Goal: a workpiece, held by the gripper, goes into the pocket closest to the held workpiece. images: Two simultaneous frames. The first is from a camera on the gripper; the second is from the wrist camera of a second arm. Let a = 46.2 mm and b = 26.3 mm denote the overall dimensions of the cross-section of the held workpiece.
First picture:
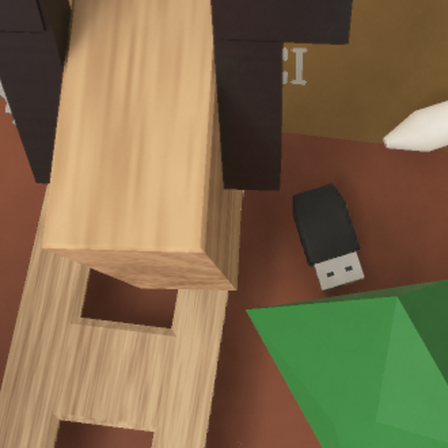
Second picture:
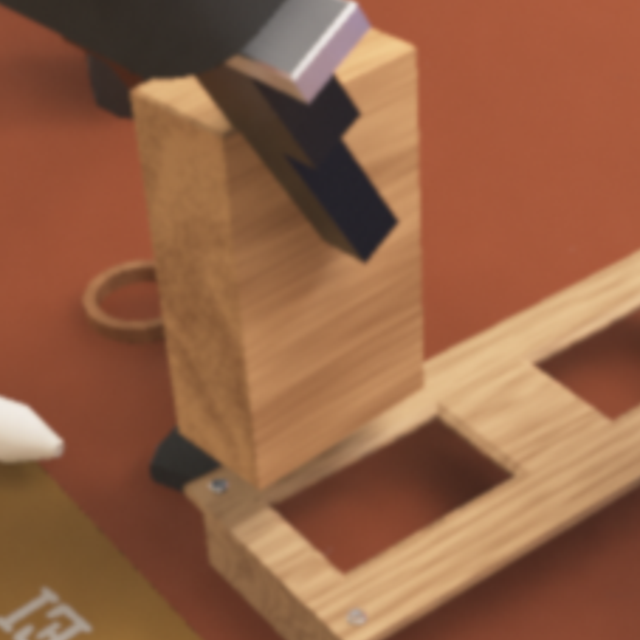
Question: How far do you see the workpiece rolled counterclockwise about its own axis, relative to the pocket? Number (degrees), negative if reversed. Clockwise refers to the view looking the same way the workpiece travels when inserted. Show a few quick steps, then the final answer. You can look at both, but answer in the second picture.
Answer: Across its tip, its midline runs from (221, 461) to (379, 366)
Matched to the pocket, that would run from (215, 456) to (385, 371)
So it's rolled about 6° counterclockwise
Final answer: 6
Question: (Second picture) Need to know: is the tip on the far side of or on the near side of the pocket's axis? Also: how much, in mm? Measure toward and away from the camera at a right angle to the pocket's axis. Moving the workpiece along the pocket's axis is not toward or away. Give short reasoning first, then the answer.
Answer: The second picture: tip at (303, 412), pocket at (392, 485)
The first picture: tip at (194, 206), pocket at (139, 242)
Let g be the gap along the axis, d the offset away from the second picture's camera, and s the offset to the right in the second picture
s ≈ -18.2 mm
In the second picture it looks 15.8 mm out along the axis: 0.73 g + 0.68 d + 0.02 s = 15.8
In the first picture it looks -6.5 mm out along the axis: 0.28 g - 0.95 d + 0.15 s = -6.5
Solving: g = 14.5 mm, d = 8.2 mm
Final answer: far side, 8.2 mm
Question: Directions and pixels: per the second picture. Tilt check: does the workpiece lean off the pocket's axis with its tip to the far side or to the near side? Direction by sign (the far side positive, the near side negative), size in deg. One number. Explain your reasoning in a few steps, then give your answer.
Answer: If it were straight, the workpiece would be seen about 50° from end-on
It's seen about 52° from end-on
Its rear end leans 52 - 50 = 2° to the far side, so its tip points to the near side
Final answer: -2
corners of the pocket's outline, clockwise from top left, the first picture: (110, 162), (197, 172), (170, 328), (78, 317)
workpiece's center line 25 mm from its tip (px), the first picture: (181, 186)
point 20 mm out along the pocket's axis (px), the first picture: (122, 231)
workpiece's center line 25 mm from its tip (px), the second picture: (295, 316)
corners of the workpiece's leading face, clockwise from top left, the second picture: (184, 435), (341, 343), (419, 391), (260, 489)
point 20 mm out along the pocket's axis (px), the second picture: (390, 414)
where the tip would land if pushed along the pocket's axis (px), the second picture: (306, 464)
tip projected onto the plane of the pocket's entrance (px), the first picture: (202, 216)
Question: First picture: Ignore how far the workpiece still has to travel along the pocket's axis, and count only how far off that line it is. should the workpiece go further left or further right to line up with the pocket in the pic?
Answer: further left
